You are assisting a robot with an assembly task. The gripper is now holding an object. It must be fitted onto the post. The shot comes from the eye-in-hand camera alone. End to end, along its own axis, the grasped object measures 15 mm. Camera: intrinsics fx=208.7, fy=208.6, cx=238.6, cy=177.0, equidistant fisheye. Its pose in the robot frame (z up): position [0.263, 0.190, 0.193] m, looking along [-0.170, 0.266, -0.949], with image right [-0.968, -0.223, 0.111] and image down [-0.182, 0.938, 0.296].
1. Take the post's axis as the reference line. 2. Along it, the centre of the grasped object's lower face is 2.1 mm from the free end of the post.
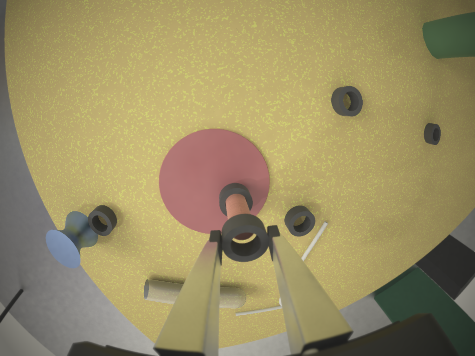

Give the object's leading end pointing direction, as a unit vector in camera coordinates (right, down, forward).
[-0.10, -0.34, 0.93]

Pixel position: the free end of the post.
(242, 230)

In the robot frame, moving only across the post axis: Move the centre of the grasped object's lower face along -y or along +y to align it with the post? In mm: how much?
0 mm

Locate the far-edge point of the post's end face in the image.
(244, 239)

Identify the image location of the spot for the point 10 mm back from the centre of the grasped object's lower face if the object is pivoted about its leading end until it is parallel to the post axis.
(245, 239)

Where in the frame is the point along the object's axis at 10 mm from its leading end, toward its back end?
(245, 240)

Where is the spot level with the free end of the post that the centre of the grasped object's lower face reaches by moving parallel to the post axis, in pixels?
(242, 230)

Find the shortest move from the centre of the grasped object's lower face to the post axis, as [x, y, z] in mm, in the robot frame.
[0.1, 0.0, 0.0]

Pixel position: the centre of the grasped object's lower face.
(243, 232)

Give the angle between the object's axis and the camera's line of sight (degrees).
36°

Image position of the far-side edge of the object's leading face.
(247, 248)

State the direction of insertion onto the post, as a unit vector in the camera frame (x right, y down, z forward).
[-0.11, -0.30, 0.95]

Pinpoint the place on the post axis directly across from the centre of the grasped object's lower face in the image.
(243, 232)

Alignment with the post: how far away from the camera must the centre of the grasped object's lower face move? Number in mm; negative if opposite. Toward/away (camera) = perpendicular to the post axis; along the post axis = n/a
0

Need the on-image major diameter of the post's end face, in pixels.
23 px

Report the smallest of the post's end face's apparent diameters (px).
19 px

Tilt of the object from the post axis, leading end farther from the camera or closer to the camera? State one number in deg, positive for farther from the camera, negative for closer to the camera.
-3
